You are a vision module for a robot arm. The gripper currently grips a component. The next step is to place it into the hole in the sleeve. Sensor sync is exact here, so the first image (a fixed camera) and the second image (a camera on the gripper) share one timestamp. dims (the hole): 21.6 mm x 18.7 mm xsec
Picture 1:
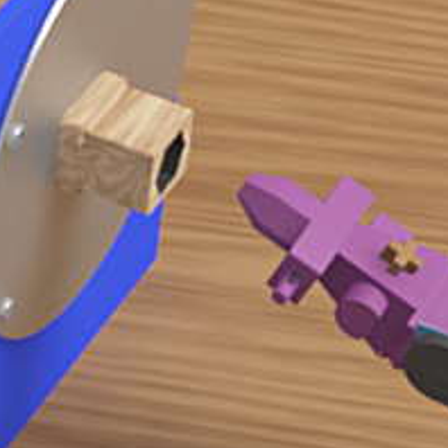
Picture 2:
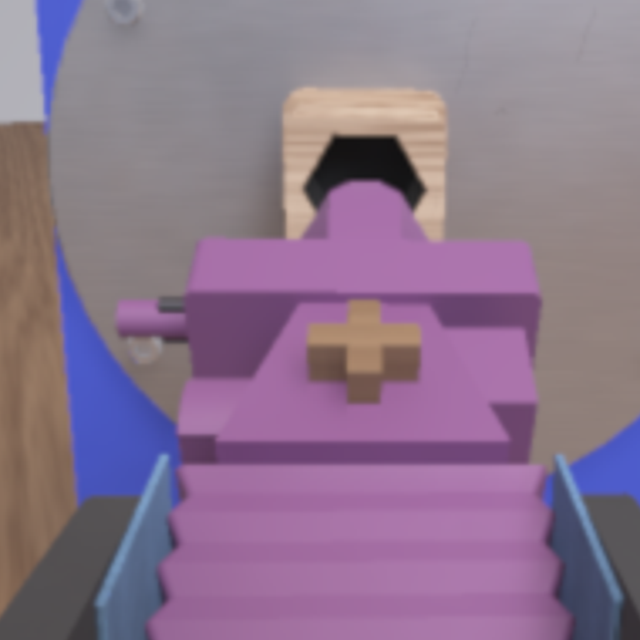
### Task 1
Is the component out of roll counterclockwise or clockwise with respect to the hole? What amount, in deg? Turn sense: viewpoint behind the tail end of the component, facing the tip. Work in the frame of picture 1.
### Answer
0°
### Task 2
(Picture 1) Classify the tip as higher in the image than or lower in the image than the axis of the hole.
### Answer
higher
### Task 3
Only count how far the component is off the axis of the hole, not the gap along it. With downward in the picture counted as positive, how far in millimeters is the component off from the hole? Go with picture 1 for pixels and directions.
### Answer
-1.9 mm
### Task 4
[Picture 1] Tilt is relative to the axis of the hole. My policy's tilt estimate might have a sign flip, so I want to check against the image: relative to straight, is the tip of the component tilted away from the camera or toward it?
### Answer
The tip is tilted toward the camera.
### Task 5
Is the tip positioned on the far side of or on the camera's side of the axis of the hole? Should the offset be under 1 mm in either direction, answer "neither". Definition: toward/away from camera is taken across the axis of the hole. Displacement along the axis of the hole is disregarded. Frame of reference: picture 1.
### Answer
camera's side
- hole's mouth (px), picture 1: [170, 163]
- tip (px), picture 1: [243, 184]
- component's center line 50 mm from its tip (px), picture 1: [381, 283]
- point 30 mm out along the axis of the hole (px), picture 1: [261, 197]
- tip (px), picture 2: [364, 203]
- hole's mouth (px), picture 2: [364, 189]
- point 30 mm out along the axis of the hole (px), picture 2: [364, 228]
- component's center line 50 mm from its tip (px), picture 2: [363, 445]
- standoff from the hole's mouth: 23.9 mm
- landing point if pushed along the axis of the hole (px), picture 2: [365, 175]
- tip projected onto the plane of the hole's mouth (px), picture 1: [171, 156]
